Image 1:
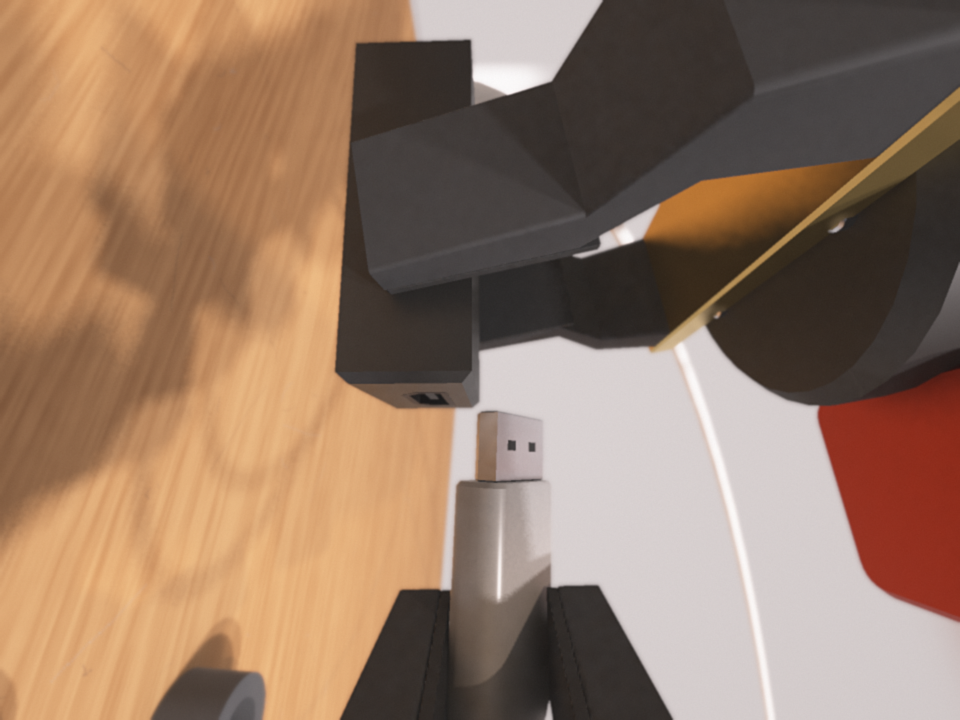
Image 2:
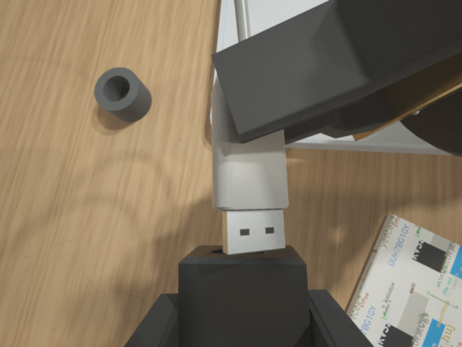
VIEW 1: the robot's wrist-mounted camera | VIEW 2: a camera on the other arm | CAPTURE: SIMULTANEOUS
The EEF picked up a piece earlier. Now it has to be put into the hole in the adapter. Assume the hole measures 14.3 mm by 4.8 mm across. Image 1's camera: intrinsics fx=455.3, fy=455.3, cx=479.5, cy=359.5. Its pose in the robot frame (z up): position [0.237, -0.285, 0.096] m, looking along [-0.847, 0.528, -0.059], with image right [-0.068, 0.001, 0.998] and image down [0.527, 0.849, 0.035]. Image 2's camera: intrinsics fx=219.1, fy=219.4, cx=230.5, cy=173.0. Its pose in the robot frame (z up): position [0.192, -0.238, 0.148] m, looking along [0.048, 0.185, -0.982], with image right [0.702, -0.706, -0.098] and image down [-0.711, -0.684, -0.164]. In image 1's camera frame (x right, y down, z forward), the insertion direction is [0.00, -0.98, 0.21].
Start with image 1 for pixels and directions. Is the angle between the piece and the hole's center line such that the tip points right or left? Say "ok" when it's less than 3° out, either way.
ok
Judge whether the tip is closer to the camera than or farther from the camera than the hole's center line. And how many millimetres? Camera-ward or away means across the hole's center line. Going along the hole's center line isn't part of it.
closer, 5.2 mm
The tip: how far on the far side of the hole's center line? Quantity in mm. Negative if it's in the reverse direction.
-5.2
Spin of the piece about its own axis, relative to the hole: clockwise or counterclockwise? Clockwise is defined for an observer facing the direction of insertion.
counterclockwise
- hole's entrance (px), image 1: (430, 399)
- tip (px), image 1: (508, 415)
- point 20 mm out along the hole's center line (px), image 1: (427, 536)
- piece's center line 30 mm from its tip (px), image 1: (503, 648)
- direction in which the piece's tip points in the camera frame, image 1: [0.04, -0.98, 0.21]
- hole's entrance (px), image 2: (237, 251)
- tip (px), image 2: (253, 250)
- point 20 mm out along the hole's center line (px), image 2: (235, 179)
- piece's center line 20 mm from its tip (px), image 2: (249, 161)
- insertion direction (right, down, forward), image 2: [0.02, 0.99, -0.12]
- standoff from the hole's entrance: 3.0 mm
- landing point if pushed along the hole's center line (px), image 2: (253, 264)
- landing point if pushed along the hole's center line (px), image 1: (508, 394)
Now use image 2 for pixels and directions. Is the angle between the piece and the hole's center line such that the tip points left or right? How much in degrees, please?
0°
